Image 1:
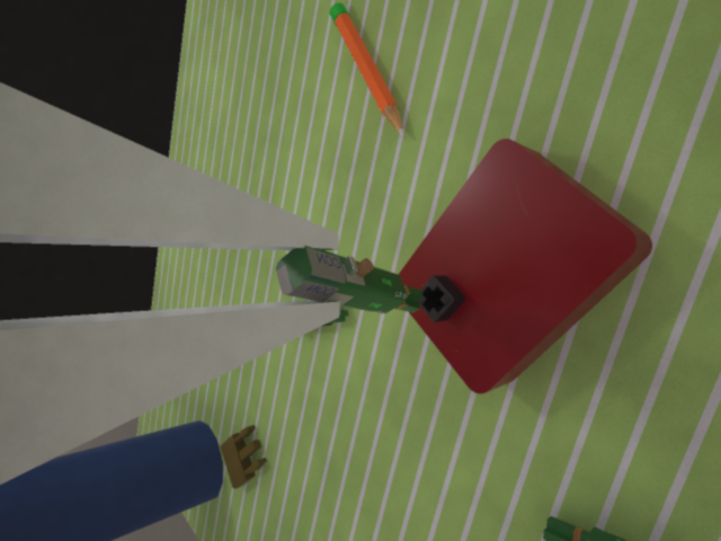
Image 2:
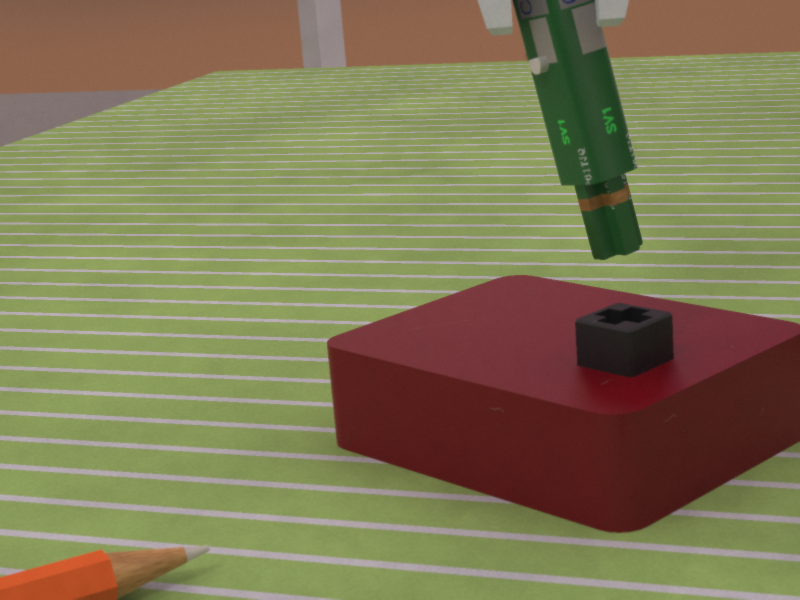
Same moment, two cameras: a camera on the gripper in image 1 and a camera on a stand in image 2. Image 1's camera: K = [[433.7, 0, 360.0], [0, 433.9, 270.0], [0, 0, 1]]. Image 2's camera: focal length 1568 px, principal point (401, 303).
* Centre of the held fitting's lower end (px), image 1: (412, 299)
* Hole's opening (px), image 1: (433, 299)
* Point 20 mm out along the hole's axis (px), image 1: (399, 302)
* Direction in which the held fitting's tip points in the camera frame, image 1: [0.63, 0.19, 0.75]
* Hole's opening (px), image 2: (623, 315)
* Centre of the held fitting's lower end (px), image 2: (618, 252)
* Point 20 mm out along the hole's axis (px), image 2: (618, 208)
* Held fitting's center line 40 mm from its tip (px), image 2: (562, 33)
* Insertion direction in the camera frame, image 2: [0.08, 0.96, 0.28]
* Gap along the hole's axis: 12.0 mm
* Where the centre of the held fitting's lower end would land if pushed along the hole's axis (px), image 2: (621, 316)
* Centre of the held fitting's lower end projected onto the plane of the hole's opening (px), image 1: (432, 298)

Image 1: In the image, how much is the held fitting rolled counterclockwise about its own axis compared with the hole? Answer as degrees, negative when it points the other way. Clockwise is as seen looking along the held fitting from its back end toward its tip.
-15

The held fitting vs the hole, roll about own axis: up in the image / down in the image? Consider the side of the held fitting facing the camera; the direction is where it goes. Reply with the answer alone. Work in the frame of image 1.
Down

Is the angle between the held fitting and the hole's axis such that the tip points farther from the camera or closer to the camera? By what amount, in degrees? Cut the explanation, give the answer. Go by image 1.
Farther, 5°

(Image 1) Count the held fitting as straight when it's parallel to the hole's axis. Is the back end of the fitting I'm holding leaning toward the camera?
Yes.

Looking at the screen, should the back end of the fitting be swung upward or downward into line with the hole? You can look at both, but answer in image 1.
downward

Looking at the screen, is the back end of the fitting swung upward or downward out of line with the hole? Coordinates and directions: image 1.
upward

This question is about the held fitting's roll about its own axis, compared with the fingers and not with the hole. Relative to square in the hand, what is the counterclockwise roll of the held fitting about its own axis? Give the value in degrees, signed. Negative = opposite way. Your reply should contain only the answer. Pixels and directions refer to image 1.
31
